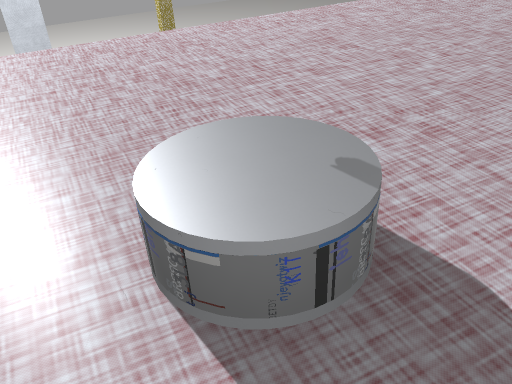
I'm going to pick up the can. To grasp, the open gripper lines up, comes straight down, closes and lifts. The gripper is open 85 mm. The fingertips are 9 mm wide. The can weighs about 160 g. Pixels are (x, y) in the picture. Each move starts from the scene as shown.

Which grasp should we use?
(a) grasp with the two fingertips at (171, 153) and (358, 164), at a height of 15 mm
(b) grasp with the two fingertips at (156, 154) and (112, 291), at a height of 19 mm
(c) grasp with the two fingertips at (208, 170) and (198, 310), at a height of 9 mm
(c)
